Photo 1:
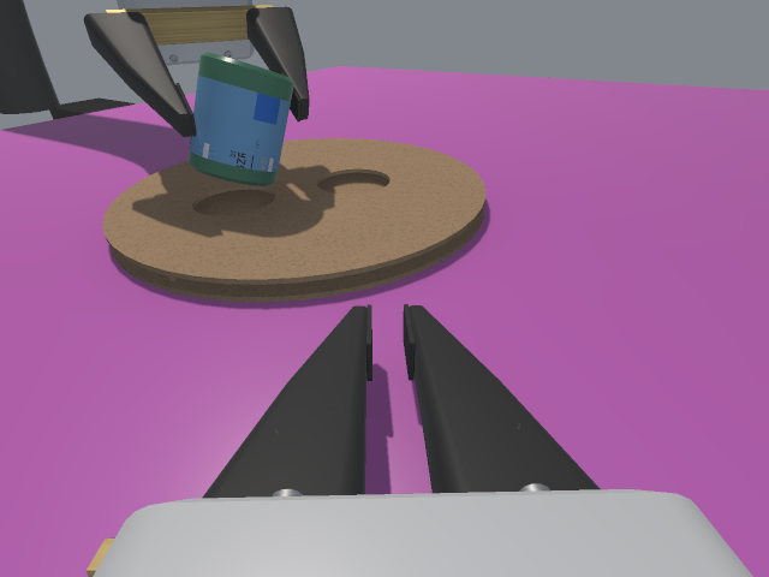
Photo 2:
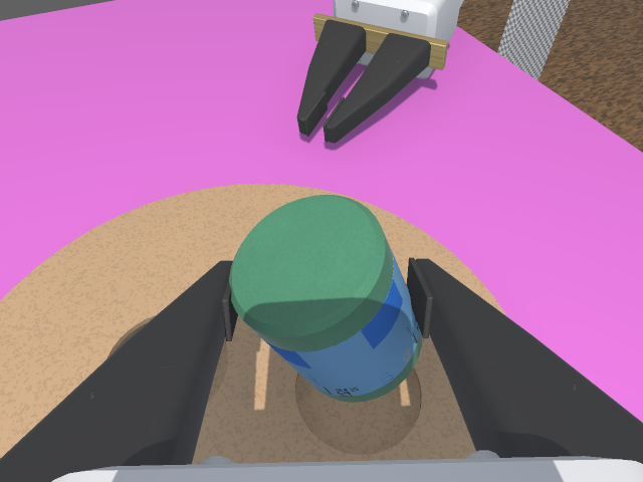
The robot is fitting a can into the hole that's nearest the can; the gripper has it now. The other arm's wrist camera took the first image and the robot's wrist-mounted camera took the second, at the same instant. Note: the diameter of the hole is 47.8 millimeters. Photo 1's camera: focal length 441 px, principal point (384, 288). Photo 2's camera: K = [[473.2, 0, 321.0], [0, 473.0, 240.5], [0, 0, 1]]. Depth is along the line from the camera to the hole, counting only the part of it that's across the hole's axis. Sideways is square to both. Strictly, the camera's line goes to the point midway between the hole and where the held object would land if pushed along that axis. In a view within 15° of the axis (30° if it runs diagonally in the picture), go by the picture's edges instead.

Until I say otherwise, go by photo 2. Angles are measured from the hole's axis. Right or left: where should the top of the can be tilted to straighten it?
right

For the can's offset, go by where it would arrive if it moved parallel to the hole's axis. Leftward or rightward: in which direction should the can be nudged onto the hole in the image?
Rightward

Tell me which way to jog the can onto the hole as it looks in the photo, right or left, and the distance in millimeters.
Right, 2.5 millimeters

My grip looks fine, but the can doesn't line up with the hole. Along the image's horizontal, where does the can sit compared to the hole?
To the left of it.

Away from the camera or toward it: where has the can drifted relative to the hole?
Away from it

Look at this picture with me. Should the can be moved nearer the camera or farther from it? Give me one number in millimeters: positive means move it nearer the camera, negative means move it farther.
+10.5 mm

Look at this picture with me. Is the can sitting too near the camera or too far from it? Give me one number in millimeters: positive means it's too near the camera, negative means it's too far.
-10.5 mm

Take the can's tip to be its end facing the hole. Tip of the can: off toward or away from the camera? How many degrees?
Away, 8°

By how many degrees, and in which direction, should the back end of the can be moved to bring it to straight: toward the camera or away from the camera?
8°, away from the camera
